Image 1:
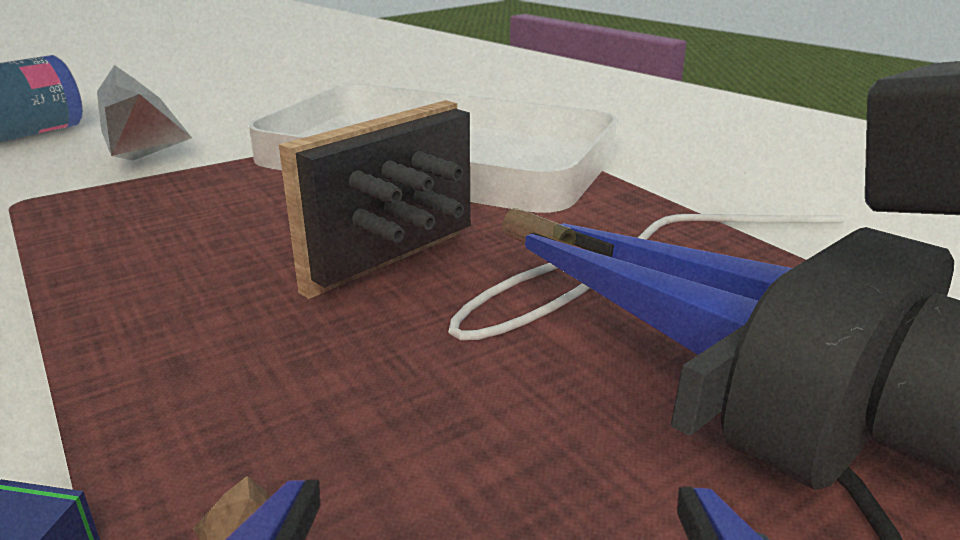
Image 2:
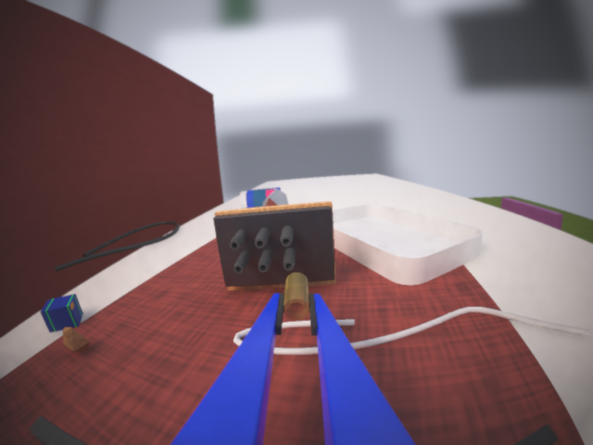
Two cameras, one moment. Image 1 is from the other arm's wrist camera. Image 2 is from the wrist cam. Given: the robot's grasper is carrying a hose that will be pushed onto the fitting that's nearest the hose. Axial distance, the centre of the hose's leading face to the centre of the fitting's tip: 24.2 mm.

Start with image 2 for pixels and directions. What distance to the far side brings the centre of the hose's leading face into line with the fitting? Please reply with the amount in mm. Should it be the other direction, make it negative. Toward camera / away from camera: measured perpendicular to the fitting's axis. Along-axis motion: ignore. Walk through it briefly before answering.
Image 2: leading end at (296, 281), fitting at (288, 266)
Image 1: leading end at (512, 221), fitting at (458, 210)
Let g be the gap along the axis, d the offset away from image 2's camera, and s the offset to the right in image 2
s ≈ 5.0 mm
In image 2 it looks 7.8 mm out along the axis: 0.4 g + 0.92 d - 0.04 s = 7.8
In image 1 it looks 20.7 mm out along the axis: 0.75 g + 0.27 d + 0.6 s = 20.7
Solving: g = 24.3 mm, d = -1.9 mm
So: +1.9
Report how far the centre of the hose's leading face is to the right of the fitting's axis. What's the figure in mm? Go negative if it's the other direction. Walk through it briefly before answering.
Leading end at (296, 281), fitting at (288, 266)
Gap along the axis ≈ 24.2 mm
Pushed straight on, it lands at (297, 264)
Its miss has a component of 8.2 px right
Scale that way ≈ 1.64 px/mm
Offset = 8.2 / 1.64 = 5.0 mm
So: +5.0
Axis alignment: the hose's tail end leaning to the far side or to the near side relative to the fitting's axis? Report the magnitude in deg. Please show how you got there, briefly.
If it were straight, the hose would be seen about 27° from end-on
It's seen about 27° from end-on
Its tail end leans 27 - 27 = 0°
So: 0°
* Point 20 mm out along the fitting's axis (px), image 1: (494, 225)
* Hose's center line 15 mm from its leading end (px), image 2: (296, 296)
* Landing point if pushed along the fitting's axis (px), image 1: (467, 204)
